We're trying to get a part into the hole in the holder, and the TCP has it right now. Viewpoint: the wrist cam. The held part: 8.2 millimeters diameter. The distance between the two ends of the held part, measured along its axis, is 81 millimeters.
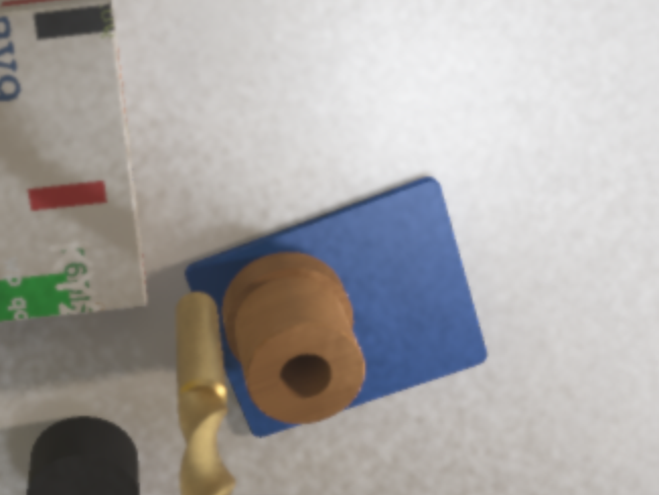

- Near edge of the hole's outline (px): [300, 354]

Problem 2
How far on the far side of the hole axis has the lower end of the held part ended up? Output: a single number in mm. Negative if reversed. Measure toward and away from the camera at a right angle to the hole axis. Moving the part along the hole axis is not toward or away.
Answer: -22

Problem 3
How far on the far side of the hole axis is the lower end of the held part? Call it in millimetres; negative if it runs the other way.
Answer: -22
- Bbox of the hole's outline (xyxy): [279, 353, 331, 398]
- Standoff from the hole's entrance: 2 mm

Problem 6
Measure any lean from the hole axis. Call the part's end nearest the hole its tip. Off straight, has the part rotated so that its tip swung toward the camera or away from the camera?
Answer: Away from the camera

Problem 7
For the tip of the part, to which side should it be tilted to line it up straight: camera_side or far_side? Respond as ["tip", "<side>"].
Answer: ["tip", "camera_side"]
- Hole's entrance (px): [305, 376]
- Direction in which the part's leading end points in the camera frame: [0.03, -0.41, 0.91]
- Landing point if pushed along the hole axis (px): [195, 305]

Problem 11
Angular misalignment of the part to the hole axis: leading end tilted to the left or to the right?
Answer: Right

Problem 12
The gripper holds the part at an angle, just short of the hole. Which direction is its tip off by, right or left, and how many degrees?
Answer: Right, 1.8 degrees
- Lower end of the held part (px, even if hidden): [195, 309]
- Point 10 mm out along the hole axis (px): [314, 402]

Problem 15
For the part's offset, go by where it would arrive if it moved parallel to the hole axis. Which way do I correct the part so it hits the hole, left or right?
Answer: right

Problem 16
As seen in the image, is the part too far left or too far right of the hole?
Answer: Too far left
